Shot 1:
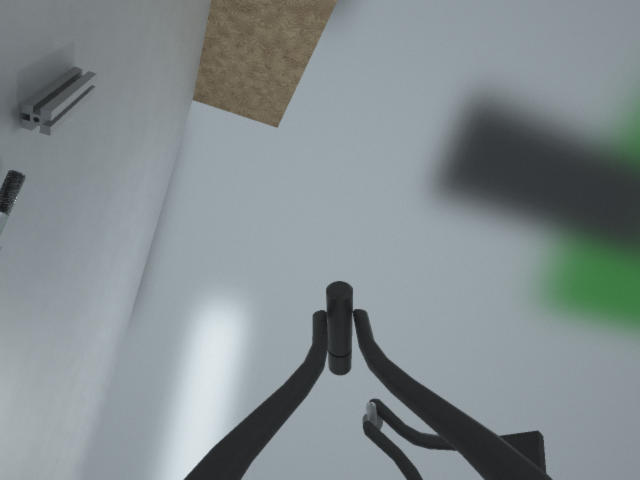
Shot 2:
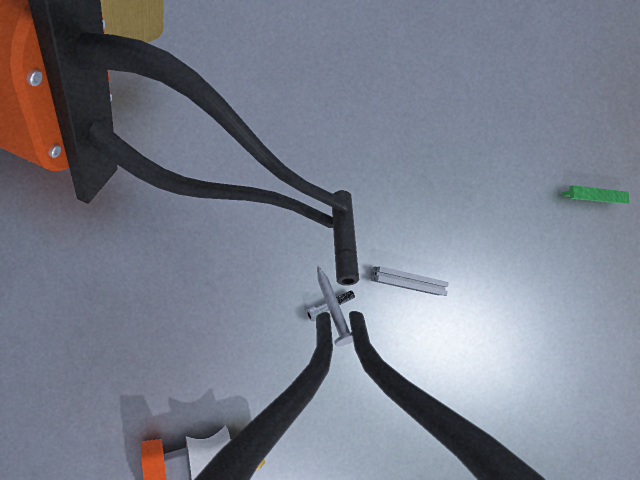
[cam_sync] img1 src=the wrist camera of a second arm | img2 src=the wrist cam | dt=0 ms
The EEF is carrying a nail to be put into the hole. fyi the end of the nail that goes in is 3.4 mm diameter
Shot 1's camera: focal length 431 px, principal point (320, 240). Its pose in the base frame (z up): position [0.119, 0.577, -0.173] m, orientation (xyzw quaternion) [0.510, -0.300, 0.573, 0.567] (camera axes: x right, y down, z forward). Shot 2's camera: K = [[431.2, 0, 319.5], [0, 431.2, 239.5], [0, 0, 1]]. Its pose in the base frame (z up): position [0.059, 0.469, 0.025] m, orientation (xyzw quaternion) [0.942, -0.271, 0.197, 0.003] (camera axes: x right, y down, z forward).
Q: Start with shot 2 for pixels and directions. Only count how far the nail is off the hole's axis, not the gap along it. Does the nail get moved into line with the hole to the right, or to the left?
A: right
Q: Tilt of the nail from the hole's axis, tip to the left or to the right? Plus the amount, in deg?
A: 17.4 degrees left
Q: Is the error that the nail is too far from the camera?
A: No
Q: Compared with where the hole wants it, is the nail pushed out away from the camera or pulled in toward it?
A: Pulled in
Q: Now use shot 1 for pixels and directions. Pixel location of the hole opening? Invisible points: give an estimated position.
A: (339, 366)
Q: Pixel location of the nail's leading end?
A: (370, 402)
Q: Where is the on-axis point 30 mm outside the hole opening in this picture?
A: (340, 413)
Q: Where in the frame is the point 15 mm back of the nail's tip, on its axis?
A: (371, 414)
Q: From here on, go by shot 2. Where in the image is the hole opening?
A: (347, 281)
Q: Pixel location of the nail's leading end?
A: (317, 265)
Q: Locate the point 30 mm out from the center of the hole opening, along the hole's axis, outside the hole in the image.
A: (354, 367)
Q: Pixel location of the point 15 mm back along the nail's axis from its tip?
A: (333, 306)
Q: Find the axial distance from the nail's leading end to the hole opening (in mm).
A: 0.2
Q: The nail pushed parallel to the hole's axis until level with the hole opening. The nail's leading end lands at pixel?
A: (317, 265)
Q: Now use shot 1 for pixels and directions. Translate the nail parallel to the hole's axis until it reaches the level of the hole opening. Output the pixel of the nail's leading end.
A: (370, 402)
